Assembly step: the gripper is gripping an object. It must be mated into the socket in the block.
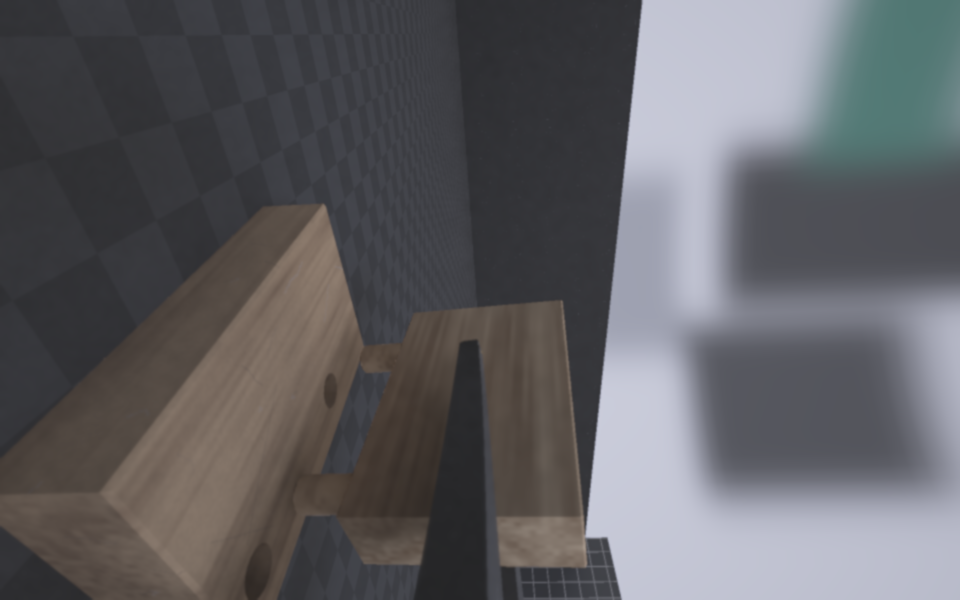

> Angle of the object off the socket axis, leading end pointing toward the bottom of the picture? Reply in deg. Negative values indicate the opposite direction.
1

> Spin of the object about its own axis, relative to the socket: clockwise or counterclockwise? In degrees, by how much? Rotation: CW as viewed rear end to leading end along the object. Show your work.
Across its leading end, its midline runs from (294, 511) to (369, 350)
Matched to the socket, that would run from (295, 513) to (368, 349)
So it's rolled about 1° clockwise
Answer: 1° clockwise

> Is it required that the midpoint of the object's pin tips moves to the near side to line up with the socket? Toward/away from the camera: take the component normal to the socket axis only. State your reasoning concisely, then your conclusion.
Leading end at (338, 416), socket at (301, 464)
Gap along the axis ≈ 2.5 mm
Pushed straight in, it lands at (329, 416)
Its miss has a component of 24.9 px to the far side
Scale that way ≈ 1.59 px/mm
Offset = 24.9 / 1.59 = 15.7 mm
Answer: Yes

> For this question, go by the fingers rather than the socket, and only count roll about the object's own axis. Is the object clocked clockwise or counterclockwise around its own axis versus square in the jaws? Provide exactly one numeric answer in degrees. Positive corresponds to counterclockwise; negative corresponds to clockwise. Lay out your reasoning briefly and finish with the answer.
Across its leading end, its midline runs from (294, 511) to (369, 350)
Square in the fingers, that would run from (304, 522) to (364, 339)
So it's rolled about 11° clockwise
Answer: -11

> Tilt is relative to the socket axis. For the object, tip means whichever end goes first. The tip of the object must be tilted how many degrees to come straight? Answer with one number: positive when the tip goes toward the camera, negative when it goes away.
+8°

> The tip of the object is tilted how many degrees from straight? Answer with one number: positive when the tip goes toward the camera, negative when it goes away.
-8°

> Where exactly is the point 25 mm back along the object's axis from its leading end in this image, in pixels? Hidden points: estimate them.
(425, 412)

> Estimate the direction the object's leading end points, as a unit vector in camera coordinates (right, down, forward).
[-0.98, 0.08, 0.17]

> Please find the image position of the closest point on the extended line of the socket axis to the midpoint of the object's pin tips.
(311, 463)
